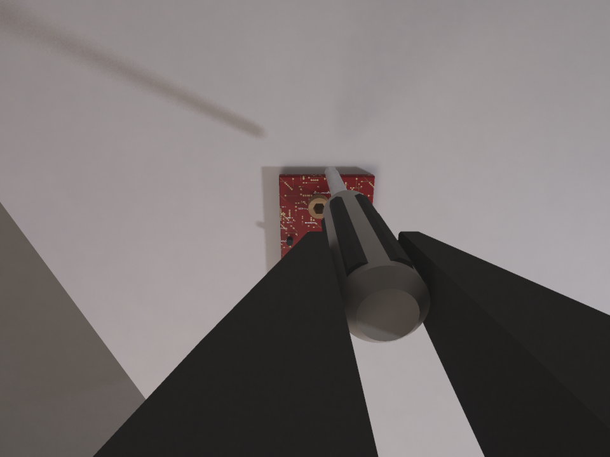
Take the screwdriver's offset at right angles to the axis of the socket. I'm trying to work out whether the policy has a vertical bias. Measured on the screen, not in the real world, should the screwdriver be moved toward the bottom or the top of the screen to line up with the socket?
Bottom
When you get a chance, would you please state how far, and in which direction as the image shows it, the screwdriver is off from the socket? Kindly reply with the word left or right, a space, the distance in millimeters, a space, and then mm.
right 5.9 mm
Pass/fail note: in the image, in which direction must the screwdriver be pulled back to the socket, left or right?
Left
